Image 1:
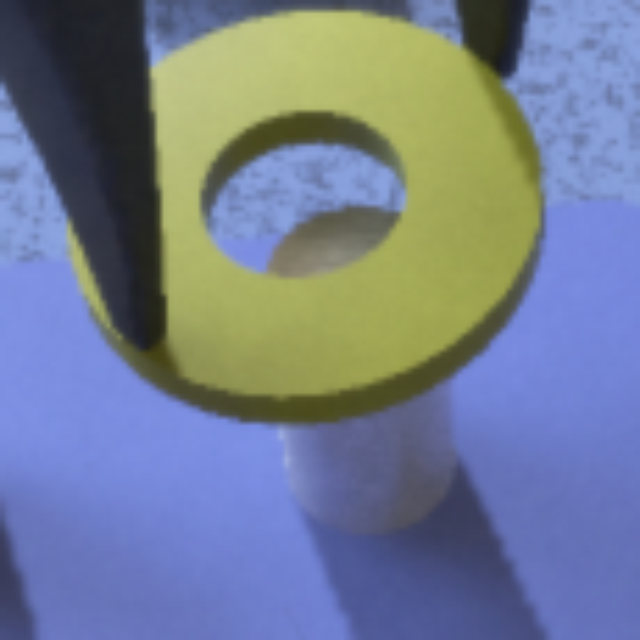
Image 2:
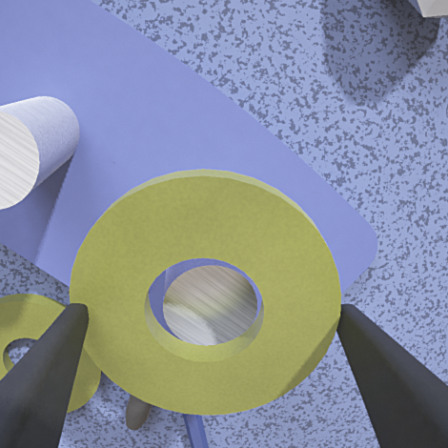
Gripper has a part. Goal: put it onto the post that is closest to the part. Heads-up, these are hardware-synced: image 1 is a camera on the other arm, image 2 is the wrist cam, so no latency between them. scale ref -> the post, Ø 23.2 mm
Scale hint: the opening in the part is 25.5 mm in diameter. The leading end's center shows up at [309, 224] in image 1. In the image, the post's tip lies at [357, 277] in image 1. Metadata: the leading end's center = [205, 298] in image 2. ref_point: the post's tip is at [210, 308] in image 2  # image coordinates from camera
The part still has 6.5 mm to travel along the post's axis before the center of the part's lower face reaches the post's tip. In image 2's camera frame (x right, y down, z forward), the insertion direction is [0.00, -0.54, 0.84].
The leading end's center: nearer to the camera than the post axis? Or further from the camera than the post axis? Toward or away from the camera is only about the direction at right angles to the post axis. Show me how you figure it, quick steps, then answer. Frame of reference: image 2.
Image 2: leading end at [205, 298], post at [210, 308]
Image 1: leading end at [309, 224], post at [357, 277]
Let g be the gap along the axis, d the offset away from image 2's camera, and s the offset to the right in image 2
s ≈ -1.0 mm
In image 2 it looks -2.3 mm out along the axis: 0.51 g + 0.86 d + 0.01 s = -2.3
In image 1 it looks 6.9 mm out along the axis: 0.62 g - 0.54 d + 0.57 s = 6.9
Solving: g = 6.4 mm, d = -6.5 mm
Answer: nearer
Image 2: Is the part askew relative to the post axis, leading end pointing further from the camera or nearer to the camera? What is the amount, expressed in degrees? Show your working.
Leading end at [205, 298]
10 mm back along its center line: [203, 321]
If it were straight, that would be at [206, 322]
The difference has a component of 0.5 px nearer to the camera
At about 4.14 px/mm, that's 0.5 / 4.14 = 0.1 mm
Its back end leans asin(0.1 / 10) = 1° that way, so its leading end points further from the camera
Answer: further, 1°
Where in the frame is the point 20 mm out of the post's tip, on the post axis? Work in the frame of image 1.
[349, 173]
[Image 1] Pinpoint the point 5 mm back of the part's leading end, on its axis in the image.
[304, 200]
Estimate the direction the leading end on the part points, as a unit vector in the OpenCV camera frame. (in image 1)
[0.10, 0.65, 0.76]
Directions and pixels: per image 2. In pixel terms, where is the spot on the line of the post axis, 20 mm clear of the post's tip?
[214, 357]
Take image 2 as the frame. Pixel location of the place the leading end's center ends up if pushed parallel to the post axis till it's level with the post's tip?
[204, 285]
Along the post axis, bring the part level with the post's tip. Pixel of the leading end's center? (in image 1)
[312, 256]
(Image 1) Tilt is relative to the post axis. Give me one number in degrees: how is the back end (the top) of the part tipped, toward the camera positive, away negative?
+3°
